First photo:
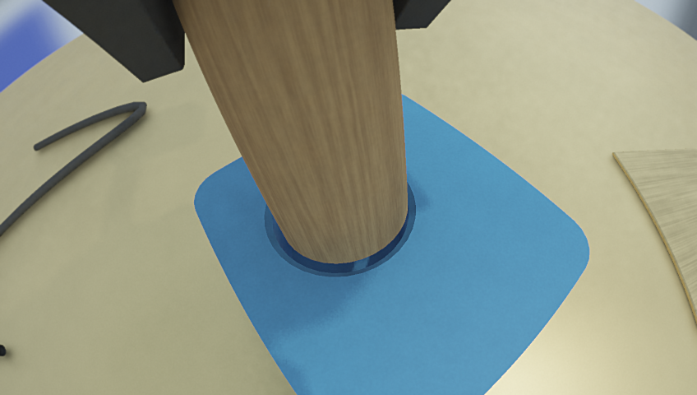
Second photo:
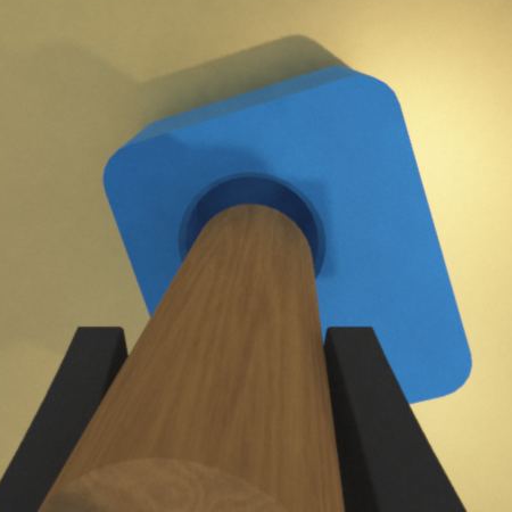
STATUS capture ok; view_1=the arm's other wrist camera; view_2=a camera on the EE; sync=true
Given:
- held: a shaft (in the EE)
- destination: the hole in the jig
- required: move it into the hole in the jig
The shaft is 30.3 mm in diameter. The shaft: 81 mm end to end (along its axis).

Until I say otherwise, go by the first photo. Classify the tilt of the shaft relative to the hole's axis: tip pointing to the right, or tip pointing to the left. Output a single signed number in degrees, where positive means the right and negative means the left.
5
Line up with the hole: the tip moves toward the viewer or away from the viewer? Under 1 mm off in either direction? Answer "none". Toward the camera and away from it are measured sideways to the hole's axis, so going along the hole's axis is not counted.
Away
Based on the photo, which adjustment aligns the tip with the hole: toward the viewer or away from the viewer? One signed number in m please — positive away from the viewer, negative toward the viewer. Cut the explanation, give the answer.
0.003
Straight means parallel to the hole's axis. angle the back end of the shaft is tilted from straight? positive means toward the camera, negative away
-5°
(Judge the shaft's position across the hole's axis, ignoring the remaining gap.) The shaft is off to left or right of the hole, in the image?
Right
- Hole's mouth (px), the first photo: [338, 205]
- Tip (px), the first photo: [342, 206]
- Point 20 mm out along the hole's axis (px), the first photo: [329, 146]
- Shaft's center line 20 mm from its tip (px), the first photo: [323, 139]
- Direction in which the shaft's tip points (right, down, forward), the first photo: [0.16, 0.66, 0.74]
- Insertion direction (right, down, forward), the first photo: [0.07, 0.61, 0.79]
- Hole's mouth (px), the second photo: [251, 243]
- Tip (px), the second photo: [252, 263]
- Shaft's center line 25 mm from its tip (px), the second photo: [242, 311]
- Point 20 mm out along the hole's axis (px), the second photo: [250, 283]
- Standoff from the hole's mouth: 0.004 m
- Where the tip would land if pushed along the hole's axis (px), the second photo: [252, 256]
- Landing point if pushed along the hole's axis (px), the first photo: [343, 215]
